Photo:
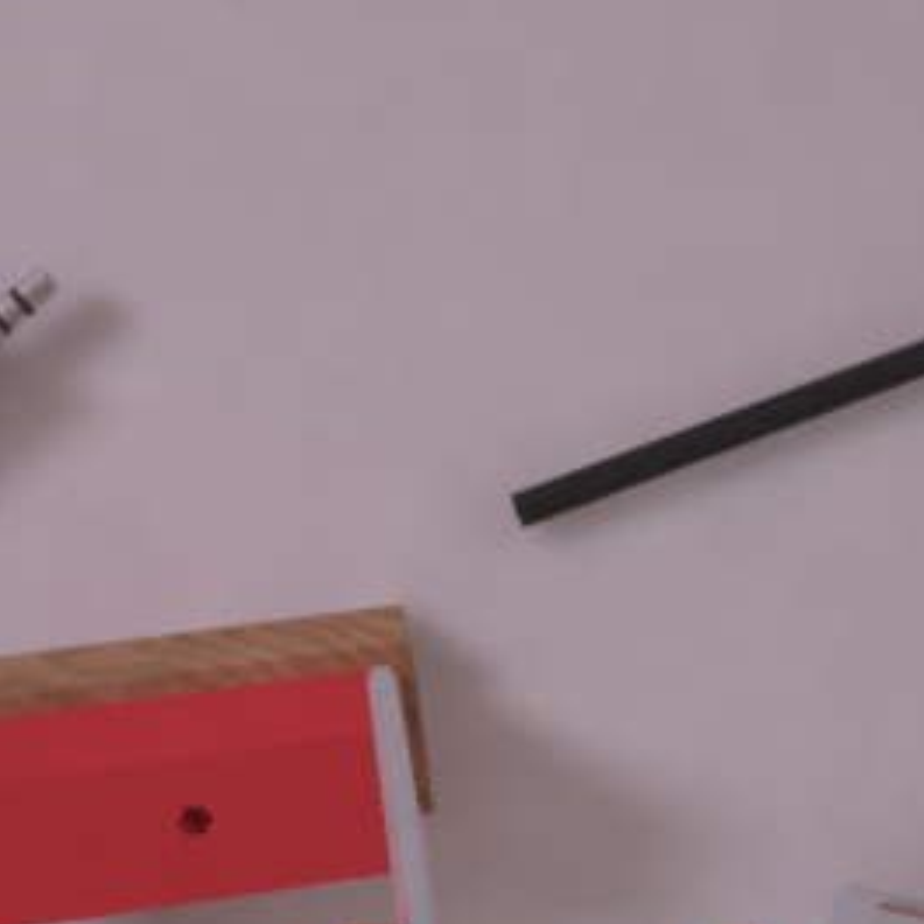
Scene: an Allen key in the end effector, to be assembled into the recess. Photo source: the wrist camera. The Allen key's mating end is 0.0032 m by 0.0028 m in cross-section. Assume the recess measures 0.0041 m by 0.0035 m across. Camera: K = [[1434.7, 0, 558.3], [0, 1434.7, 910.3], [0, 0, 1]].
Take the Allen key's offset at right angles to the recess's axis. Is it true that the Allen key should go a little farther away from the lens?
Yes

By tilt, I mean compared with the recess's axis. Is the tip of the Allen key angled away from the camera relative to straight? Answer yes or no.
no

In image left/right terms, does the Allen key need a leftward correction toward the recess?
Yes
